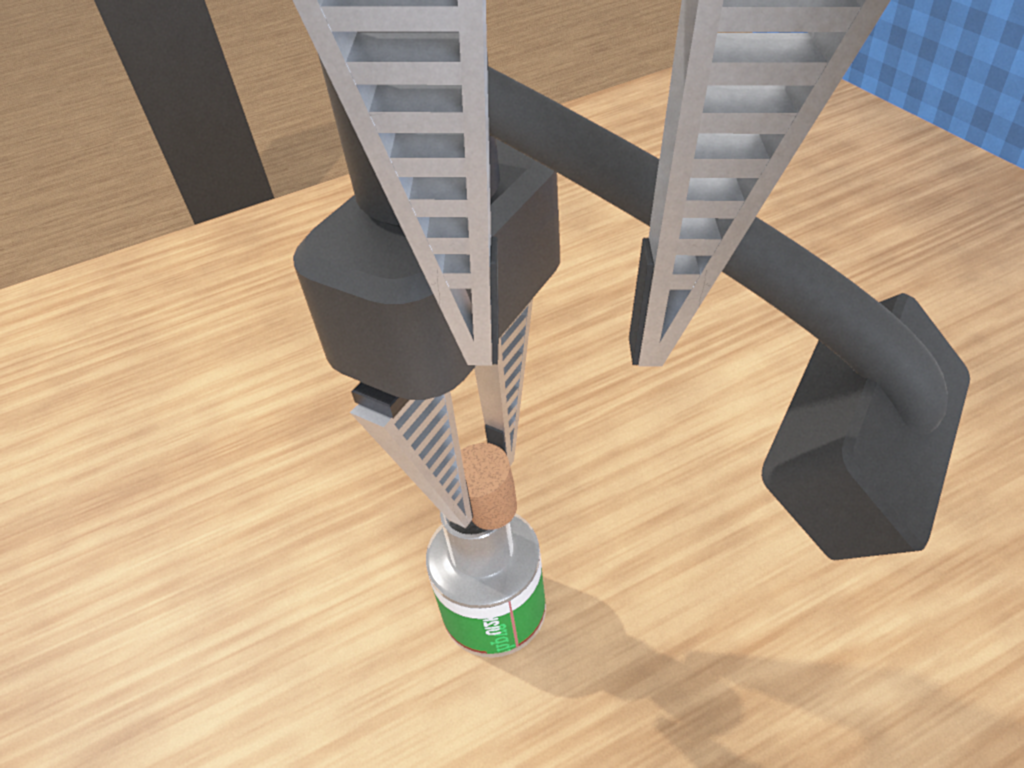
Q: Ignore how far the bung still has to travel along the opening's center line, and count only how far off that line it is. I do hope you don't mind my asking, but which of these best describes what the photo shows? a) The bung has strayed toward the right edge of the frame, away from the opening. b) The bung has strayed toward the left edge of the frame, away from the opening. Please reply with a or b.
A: a

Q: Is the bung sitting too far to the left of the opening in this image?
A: No

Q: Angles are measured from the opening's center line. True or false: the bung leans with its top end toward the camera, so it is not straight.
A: True

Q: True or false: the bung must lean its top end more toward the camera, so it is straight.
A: False

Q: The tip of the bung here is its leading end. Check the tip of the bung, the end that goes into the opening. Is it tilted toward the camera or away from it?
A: Away from it

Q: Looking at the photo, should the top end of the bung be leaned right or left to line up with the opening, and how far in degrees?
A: Right, 6°

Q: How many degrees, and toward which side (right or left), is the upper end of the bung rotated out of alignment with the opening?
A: 6° to the left

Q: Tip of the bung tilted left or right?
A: Right

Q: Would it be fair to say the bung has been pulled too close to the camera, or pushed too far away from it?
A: pulled

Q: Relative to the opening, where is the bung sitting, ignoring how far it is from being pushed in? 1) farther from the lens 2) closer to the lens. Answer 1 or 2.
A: 2

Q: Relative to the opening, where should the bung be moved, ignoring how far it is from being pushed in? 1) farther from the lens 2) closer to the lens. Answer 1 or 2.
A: 1
